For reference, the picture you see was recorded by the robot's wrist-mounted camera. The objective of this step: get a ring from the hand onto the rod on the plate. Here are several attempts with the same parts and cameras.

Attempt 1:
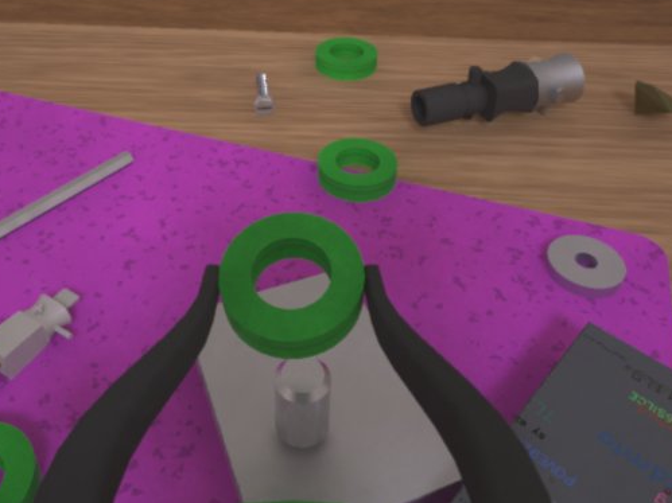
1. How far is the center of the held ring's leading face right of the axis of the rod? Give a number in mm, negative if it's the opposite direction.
-2.7
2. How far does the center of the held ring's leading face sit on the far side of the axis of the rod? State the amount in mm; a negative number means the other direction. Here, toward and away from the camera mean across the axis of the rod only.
1.3
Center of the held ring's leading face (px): (293, 291)
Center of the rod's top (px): (302, 373)
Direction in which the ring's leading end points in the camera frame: [0.05, 0.70, 0.71]

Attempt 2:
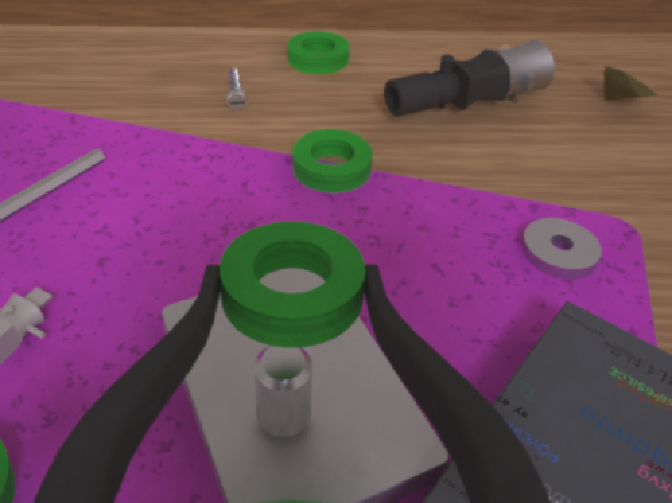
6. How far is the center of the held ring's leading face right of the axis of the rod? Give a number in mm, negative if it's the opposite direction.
2.5
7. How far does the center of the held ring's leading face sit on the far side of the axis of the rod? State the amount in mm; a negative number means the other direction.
-0.1
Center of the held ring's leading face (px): (292, 294)
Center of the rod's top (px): (283, 361)
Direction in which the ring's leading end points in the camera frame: [0.00, 0.89, 0.46]

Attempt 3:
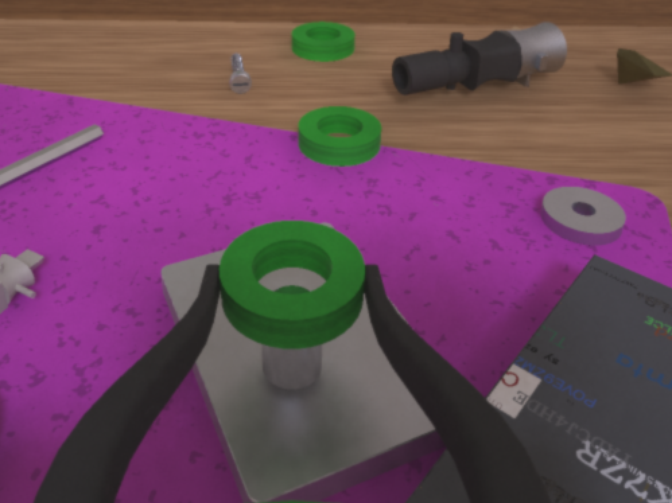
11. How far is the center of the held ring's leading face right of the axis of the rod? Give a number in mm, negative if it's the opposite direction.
0.1
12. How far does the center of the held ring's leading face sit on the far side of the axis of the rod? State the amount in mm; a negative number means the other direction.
1.9
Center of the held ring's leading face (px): (292, 294)
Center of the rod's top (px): (292, 302)
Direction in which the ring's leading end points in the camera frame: [0.00, 0.88, 0.48]

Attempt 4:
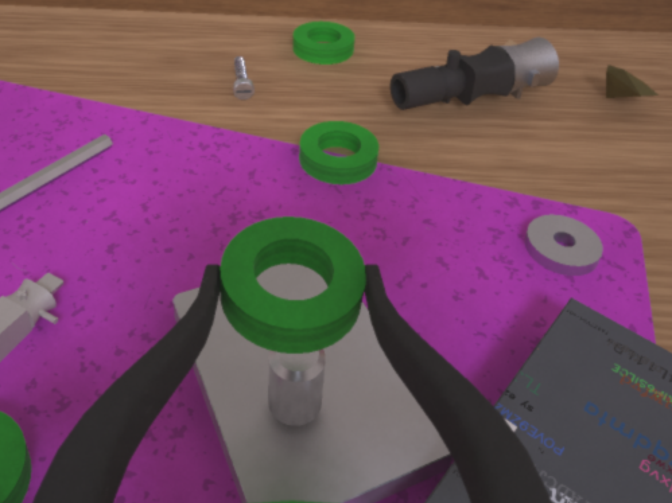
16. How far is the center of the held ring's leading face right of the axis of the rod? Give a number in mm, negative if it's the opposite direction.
-2.6
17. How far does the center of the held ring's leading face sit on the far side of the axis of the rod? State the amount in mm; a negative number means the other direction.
-3.0
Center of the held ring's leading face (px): (290, 293)
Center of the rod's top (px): (297, 352)
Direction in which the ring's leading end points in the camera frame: [-0.07, 0.82, 0.57]

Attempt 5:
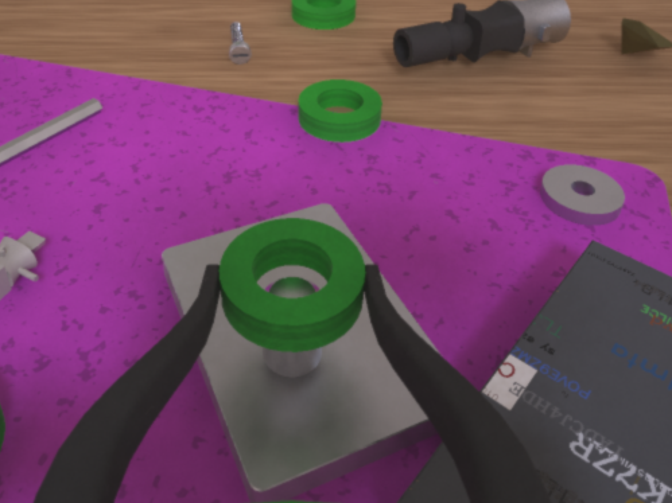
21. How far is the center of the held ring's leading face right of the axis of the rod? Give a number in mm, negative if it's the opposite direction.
0.0
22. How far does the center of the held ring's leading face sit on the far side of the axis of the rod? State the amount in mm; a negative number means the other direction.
0.0
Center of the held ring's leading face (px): (292, 293)
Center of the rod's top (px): (292, 294)
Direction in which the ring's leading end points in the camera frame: [0.00, 0.85, 0.53]

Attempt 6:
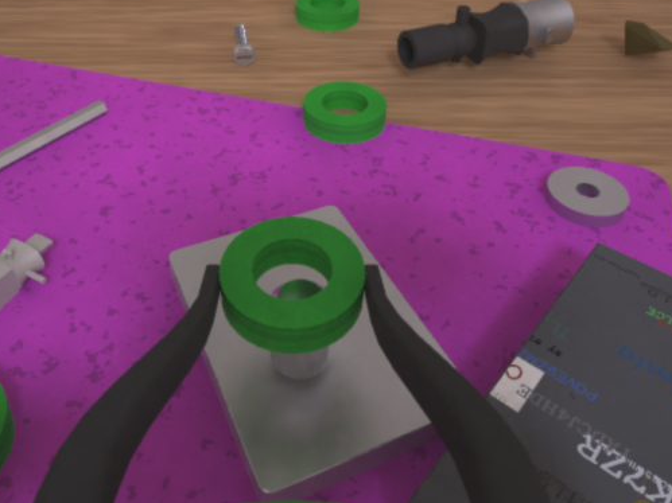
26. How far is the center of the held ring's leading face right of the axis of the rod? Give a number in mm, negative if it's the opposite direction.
-2.2
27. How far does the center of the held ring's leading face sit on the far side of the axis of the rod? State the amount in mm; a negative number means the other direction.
-0.1
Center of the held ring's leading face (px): (292, 293)
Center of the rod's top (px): (300, 296)
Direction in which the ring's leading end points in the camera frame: [0.00, 0.82, 0.57]

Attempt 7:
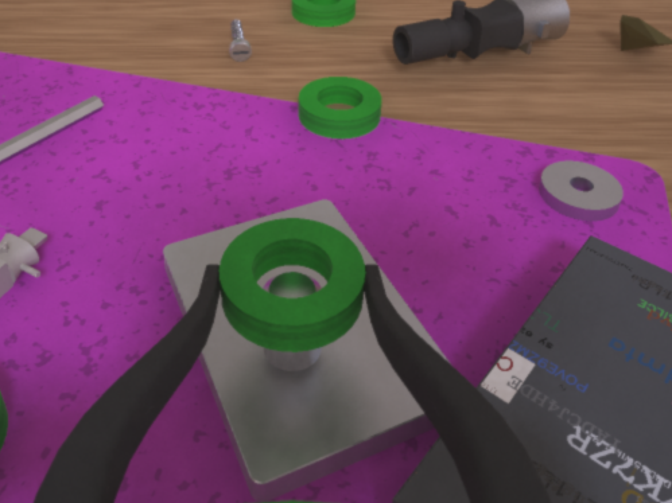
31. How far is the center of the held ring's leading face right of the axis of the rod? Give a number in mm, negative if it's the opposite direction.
0.0
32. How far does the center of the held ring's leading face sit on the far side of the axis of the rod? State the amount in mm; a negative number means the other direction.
-1.8
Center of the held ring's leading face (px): (292, 293)
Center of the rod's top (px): (292, 289)
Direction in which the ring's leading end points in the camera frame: [0.00, 0.85, 0.53]

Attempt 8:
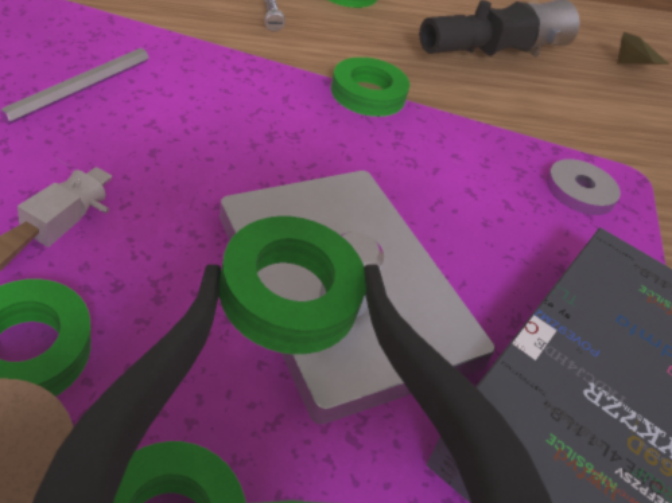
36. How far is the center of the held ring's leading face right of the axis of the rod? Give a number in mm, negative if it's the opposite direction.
-15.8
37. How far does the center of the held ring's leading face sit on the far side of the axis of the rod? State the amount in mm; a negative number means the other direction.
-30.3
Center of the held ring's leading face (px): (288, 293)
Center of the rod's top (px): (358, 247)
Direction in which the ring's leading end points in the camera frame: [-0.18, 0.80, 0.57]
